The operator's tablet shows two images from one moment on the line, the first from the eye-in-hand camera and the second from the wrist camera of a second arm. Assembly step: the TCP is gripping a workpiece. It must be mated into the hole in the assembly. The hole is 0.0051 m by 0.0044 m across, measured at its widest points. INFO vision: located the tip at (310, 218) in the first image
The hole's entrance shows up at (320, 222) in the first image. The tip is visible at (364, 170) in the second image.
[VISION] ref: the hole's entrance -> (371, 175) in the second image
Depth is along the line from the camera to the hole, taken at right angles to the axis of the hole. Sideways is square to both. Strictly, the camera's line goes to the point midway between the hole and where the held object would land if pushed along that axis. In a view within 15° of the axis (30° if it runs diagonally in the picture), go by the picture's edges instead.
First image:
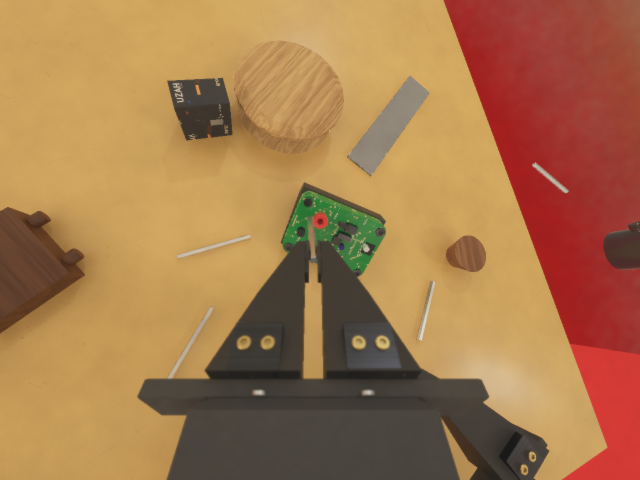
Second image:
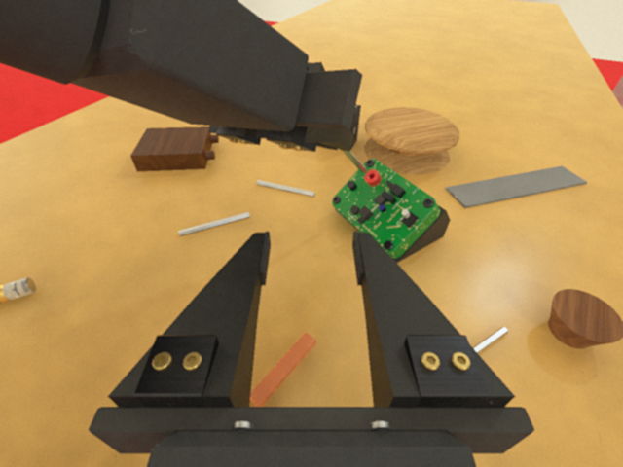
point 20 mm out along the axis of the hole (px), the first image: (321, 232)
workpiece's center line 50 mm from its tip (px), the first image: (313, 255)
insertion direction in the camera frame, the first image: [-0.01, -0.41, 0.91]
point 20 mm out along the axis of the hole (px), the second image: (361, 161)
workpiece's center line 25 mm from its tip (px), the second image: (350, 155)
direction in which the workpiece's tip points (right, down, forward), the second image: [0.51, 0.26, 0.82]
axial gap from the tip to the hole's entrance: 0.3 mm
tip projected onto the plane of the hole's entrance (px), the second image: (364, 170)
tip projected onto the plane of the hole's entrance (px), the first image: (310, 218)
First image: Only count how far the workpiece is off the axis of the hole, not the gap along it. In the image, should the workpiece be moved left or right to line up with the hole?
Right
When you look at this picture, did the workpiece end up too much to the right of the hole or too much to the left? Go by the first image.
left
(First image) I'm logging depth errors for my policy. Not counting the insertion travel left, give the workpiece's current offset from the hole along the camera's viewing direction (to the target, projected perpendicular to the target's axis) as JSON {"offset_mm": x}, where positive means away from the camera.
{"offset_mm": -3.5}
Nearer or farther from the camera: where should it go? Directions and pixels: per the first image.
farther
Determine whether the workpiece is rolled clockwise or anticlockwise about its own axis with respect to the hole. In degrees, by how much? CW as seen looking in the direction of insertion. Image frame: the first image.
Unclear from this view: probably between 7° clockwise and 32° anticlockwise. I'd look again from closer, or from another side.
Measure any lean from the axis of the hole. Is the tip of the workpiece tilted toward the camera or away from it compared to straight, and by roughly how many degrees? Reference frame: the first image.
Toward the camera, 5°
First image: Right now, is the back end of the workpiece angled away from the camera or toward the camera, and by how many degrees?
Away from the camera, 5 degrees
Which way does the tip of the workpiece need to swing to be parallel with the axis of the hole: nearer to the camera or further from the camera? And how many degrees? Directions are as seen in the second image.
nearer, 4°
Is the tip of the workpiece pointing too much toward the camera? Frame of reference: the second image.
No
